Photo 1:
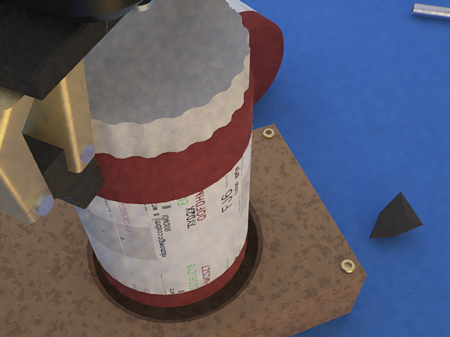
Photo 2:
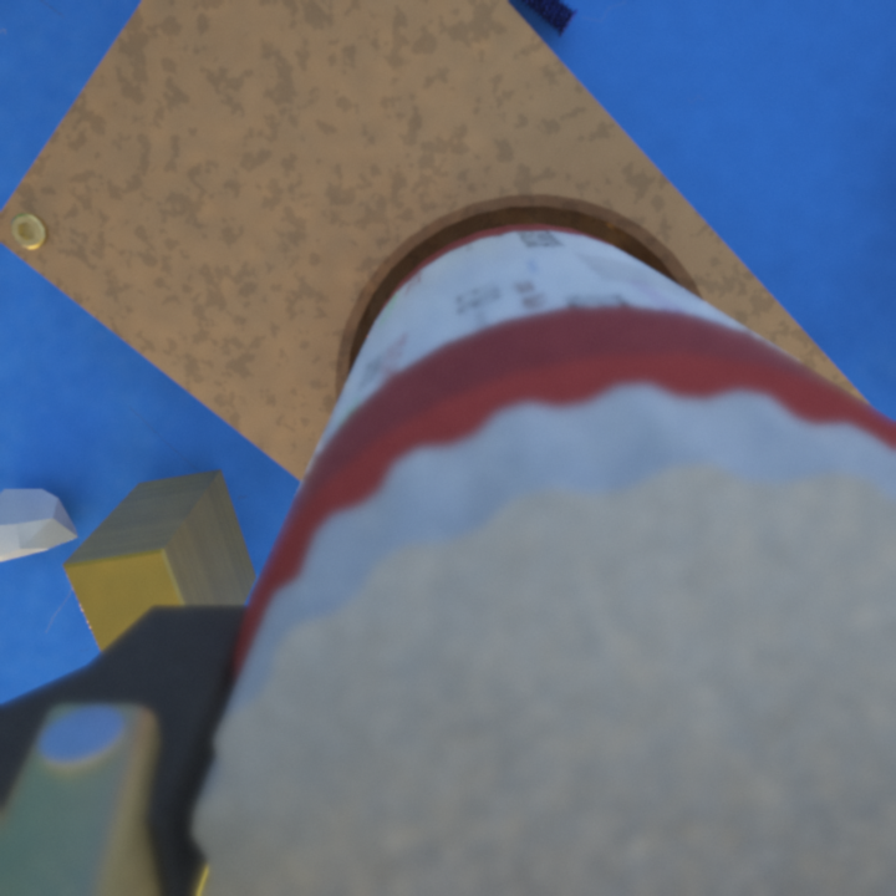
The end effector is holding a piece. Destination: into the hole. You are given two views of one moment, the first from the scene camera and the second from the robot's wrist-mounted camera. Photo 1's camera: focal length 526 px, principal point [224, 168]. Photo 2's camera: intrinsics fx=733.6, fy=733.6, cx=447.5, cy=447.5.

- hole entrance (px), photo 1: [175, 238]
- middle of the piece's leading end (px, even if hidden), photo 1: [172, 238]
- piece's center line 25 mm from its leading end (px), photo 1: [166, 204]
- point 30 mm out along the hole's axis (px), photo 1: [168, 196]
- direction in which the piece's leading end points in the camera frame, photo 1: [0.01, 0.61, 0.79]
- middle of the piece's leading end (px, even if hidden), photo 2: [522, 391]
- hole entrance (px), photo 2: [525, 395]
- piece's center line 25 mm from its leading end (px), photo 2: [537, 441]
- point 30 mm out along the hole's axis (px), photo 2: [544, 458]
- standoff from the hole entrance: 0 mm
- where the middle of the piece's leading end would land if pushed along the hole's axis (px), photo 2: [522, 391]
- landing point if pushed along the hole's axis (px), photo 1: [172, 238]

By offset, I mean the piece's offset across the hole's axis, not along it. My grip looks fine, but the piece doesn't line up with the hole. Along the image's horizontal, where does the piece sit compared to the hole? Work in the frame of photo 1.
To the left of it.

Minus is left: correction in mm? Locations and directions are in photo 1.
1 mm

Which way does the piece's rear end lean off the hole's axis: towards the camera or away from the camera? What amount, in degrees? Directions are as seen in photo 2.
0.1 deg away
